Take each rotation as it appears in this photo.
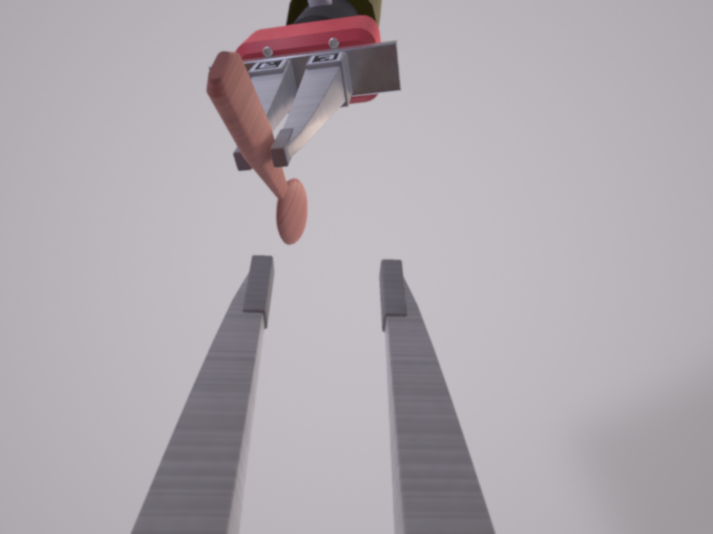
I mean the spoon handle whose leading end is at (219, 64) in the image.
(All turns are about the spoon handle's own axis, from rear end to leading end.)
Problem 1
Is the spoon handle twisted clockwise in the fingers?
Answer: Yes
